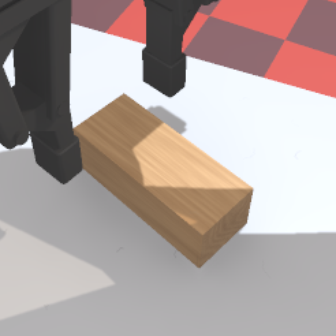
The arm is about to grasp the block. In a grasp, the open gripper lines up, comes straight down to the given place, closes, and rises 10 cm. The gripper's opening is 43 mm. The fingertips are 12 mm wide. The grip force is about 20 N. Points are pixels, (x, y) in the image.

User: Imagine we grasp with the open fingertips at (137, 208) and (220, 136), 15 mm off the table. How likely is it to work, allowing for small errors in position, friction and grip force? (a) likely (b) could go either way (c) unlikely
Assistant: a
